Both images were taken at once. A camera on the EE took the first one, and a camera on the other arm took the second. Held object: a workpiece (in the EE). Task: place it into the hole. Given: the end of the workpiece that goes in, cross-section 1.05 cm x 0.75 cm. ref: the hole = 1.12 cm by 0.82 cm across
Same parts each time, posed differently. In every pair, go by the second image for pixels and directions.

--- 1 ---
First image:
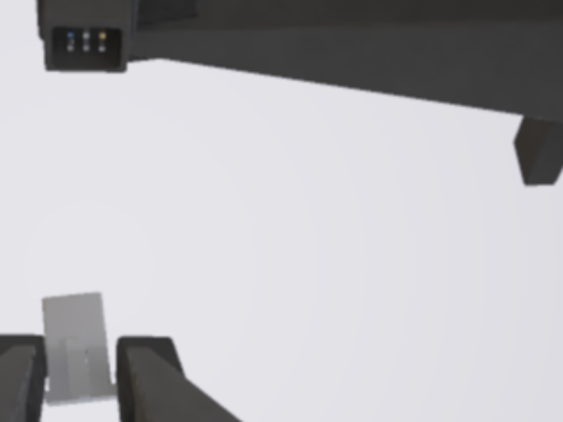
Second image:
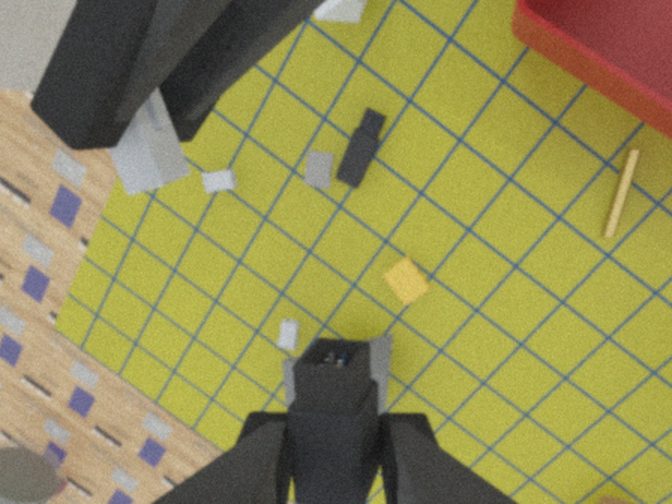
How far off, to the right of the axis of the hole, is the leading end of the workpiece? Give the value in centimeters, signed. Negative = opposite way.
-2.67
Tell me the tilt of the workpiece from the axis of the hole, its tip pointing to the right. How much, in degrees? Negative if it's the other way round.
14
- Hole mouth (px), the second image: [333, 352]

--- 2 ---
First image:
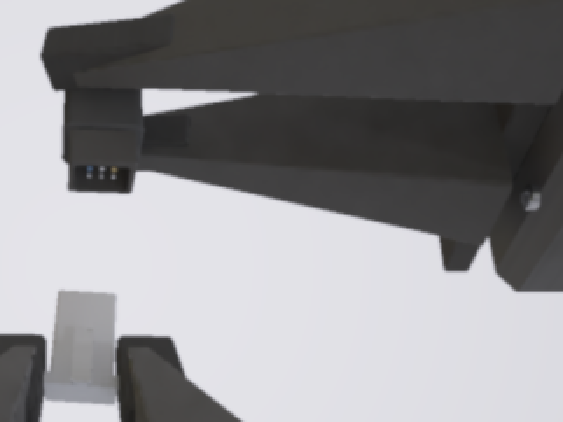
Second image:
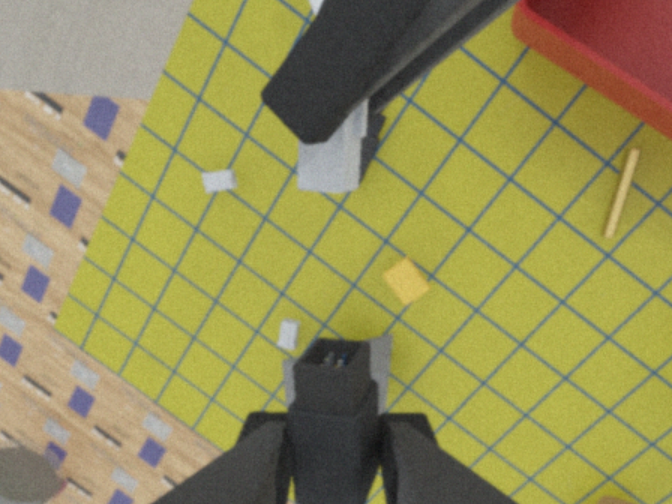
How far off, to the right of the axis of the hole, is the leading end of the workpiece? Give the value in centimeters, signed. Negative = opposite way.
0.04
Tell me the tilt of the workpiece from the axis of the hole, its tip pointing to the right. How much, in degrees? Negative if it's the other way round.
-4
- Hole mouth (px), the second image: [333, 352]

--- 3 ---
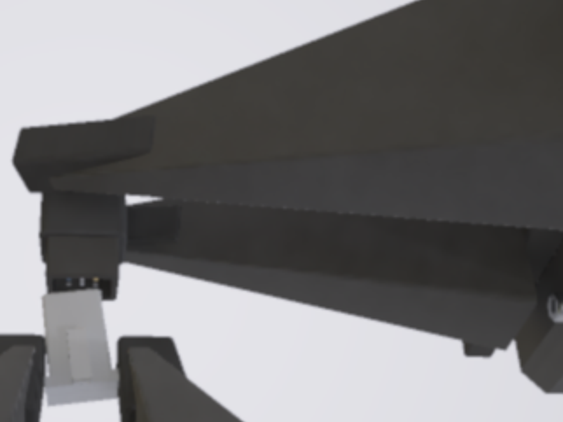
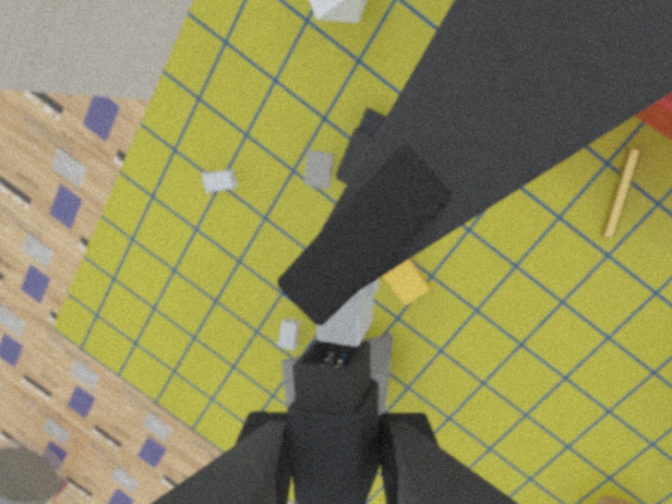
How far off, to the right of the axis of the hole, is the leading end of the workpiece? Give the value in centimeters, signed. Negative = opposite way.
0.23
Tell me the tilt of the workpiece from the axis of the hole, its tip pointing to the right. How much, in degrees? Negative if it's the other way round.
-2
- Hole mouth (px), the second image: [333, 352]

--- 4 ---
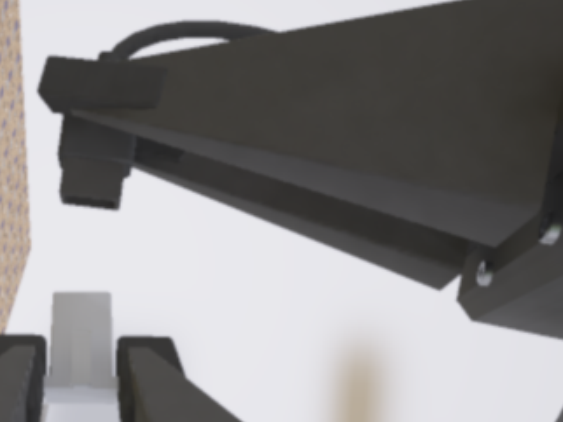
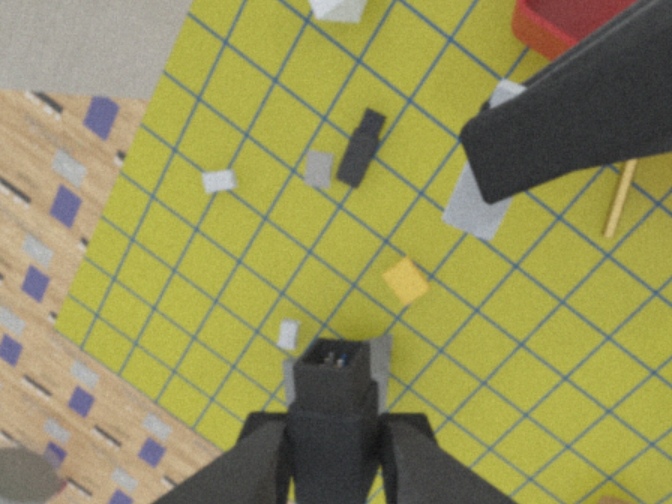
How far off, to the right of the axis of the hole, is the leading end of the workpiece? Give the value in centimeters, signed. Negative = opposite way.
2.15
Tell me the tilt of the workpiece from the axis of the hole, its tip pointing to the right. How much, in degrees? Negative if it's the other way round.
-20
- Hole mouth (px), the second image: [333, 352]

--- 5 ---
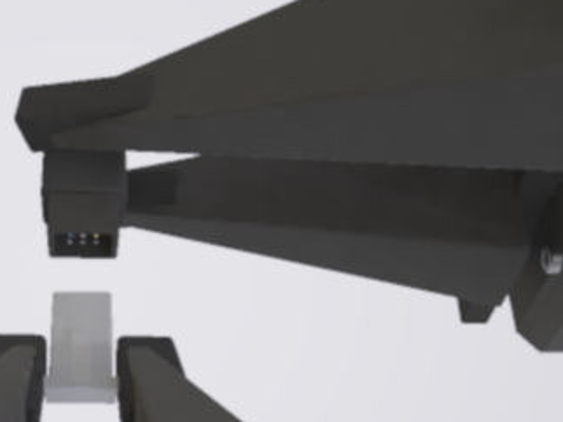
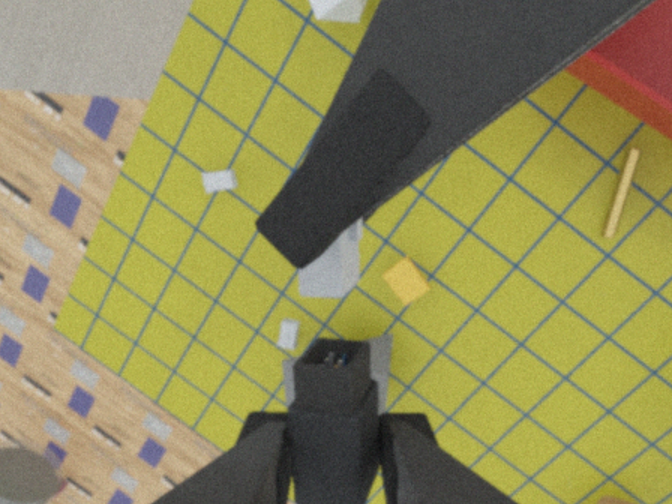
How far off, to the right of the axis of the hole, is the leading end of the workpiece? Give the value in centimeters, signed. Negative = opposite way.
0.00
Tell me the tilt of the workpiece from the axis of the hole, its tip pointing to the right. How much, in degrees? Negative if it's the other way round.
0
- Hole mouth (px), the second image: [333, 352]
